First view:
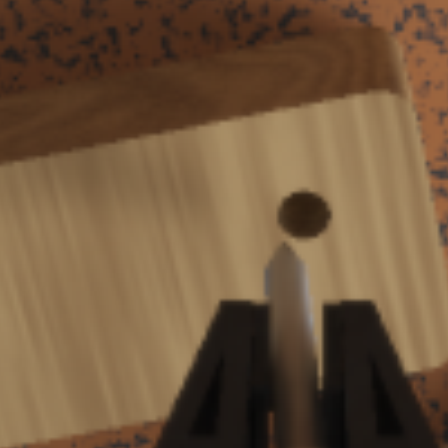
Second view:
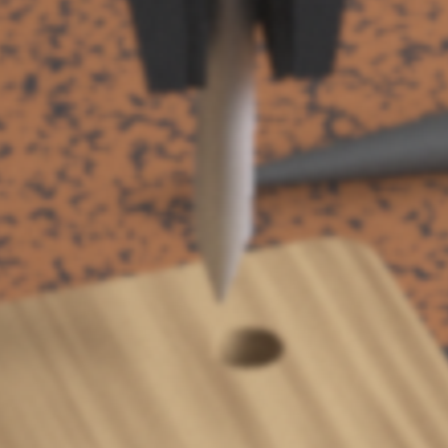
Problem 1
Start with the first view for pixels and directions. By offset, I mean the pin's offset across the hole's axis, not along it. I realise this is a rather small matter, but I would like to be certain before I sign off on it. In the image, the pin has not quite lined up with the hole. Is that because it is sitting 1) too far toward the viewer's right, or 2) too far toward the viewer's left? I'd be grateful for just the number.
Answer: 2
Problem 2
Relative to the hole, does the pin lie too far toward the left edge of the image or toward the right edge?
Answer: It lies too far toward the left edge.
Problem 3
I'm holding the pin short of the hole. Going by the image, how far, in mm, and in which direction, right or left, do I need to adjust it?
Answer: 2.5 mm, right
